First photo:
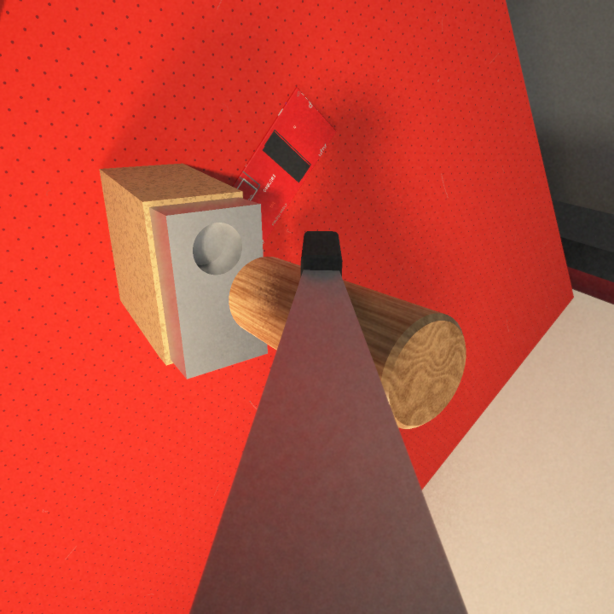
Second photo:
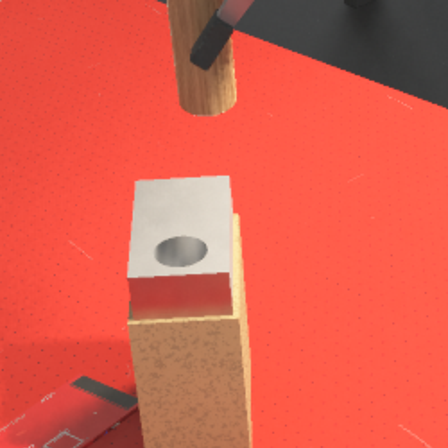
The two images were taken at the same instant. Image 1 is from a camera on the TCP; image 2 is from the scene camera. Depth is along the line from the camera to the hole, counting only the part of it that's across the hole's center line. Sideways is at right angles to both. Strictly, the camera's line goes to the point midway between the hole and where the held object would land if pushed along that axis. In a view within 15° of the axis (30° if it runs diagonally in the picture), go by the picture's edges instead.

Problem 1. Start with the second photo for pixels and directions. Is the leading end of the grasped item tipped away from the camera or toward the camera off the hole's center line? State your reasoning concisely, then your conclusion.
If it were straight, the grasped item would be seen about 61° from end-on
It's seen about 58° from end-on
Its tail end leans 61 - 58 = 3° toward the camera, so its leading end points away from the camera
=> away

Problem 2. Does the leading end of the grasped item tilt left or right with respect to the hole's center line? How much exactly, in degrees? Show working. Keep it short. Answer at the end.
Leading end at [208, 101]
30 mm back along its center line: [201, 36]
If it were straight, that would be at [201, 33]
The difference has a component of 0.8 px left
At about 2.52 px/mm, that's 0.8 / 2.52 = 0.3 mm
Its tail end leans asin(0.3 / 30) = 1° that way, so its leading end points right
=> 1° right

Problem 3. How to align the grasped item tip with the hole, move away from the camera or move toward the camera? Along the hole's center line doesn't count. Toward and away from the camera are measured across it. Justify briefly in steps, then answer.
The second photo: leading end at [208, 101], hole at [180, 251]
The first photo: leading end at [263, 294], hole at [218, 249]
Let g be the gap along the axis, d the offset away from the second photo's camera, and s the offset to the right in the second photo
s ≈ 18.6 mm
In the second photo it looks 59.1 mm out along the axis: 0.83 g + 0.56 d - 0.01 s = 59.1
In the first photo it looks 5.8 mm across the axis (down is positive): 0.77 d + 0.64 s = 5.8
Solving: g = 76.8 mm, d = -7.9 mm
=> away
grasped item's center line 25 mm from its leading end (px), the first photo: [310, 317]
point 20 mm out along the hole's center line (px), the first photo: [237, 259]
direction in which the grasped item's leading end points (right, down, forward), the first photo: [-0.57, -0.26, 0.78]
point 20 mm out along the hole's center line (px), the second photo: [176, 213]
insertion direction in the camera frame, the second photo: [0.05, 0.72, 0.69]
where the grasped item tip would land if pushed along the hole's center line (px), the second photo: [222, 257]
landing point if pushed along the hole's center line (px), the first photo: [175, 241]
